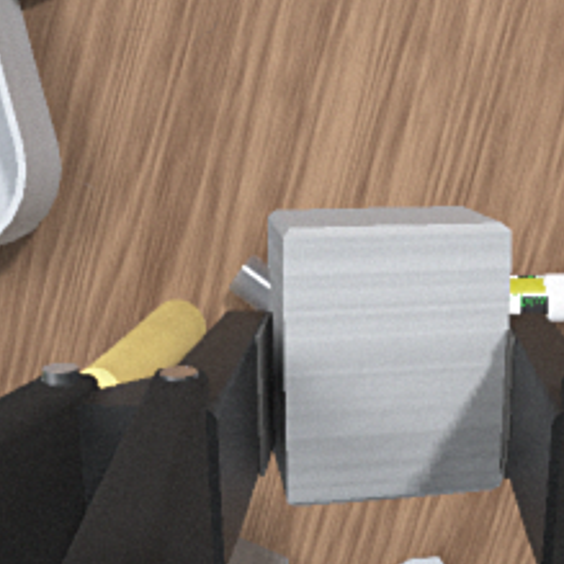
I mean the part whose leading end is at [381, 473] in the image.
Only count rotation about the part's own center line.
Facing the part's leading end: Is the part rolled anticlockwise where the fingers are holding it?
No
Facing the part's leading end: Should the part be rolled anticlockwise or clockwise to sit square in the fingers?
Anticlockwise
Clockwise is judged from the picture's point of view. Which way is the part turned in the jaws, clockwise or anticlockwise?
Anticlockwise
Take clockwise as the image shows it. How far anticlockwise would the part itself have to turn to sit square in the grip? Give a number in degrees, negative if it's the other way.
-12
